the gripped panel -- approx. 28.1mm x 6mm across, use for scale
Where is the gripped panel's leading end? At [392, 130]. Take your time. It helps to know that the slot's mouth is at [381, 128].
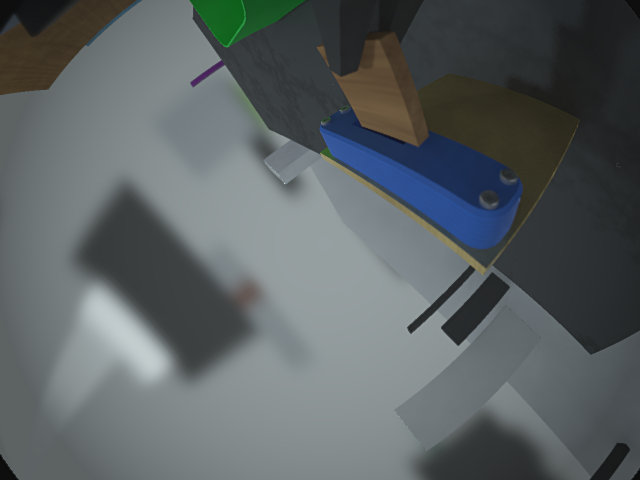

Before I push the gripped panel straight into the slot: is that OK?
Not yet. Swing the gripped panel's rear end 6 degrees to the right and 5 degrees away from the viewer, pivoting on its leading end. Shift the gripped panel 4 mm to the left and 4 mm away from the viewer. Then slide it straight in.
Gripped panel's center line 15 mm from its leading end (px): [378, 96]
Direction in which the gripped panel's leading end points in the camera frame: [0.47, 0.44, 0.76]
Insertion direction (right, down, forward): [0.38, 0.53, 0.76]
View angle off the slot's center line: 60 degrees
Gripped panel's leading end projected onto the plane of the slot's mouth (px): [393, 131]
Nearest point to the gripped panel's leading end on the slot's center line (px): [380, 127]
